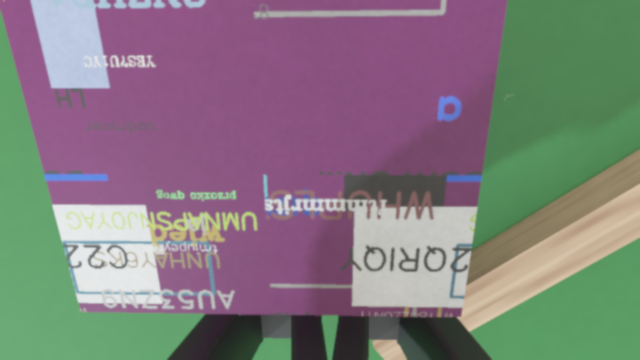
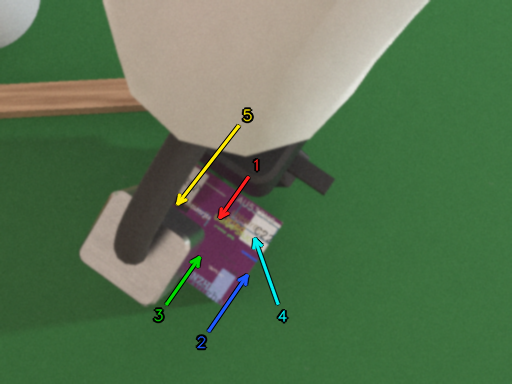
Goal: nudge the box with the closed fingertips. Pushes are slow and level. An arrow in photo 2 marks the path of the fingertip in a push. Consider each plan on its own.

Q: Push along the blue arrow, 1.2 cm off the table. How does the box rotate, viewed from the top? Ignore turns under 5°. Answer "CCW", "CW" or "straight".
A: CCW

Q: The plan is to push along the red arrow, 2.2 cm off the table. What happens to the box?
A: It slides along with almost no turn.

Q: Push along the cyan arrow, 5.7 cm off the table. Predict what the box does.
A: It slides, and turns counterclockwise by about 15° (seen from above).

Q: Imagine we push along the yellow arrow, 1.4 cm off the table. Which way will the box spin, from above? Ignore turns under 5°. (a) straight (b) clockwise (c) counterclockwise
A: c
